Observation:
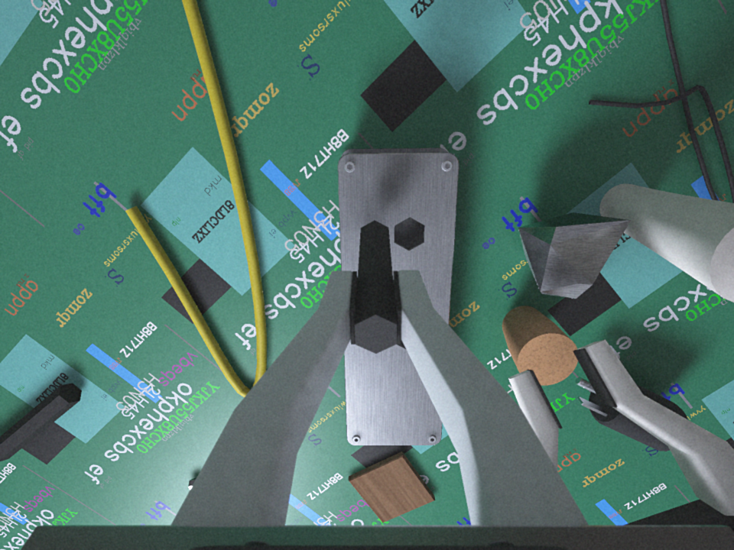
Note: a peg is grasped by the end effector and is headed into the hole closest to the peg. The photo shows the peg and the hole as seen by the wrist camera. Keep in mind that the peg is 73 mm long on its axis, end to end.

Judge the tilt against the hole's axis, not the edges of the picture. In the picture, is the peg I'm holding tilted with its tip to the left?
No
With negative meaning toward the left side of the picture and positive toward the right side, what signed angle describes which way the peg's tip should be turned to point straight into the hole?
-2°
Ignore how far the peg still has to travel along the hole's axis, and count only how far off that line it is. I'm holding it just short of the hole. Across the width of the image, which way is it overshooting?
To the left.
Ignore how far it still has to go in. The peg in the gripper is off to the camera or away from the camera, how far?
To the camera, 6 mm.
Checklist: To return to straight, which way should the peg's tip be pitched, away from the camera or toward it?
The tip should be pitched 8° away from the camera.
